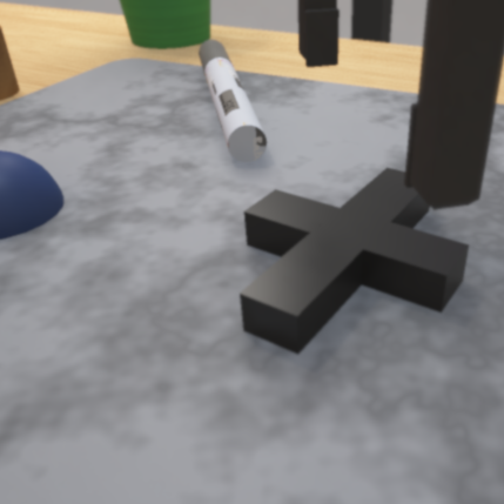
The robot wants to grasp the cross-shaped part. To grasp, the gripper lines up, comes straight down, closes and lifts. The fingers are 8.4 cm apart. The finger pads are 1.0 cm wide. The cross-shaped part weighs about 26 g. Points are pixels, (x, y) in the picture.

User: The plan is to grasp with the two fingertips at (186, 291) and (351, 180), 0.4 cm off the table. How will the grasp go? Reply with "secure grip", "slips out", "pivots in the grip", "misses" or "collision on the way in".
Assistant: secure grip
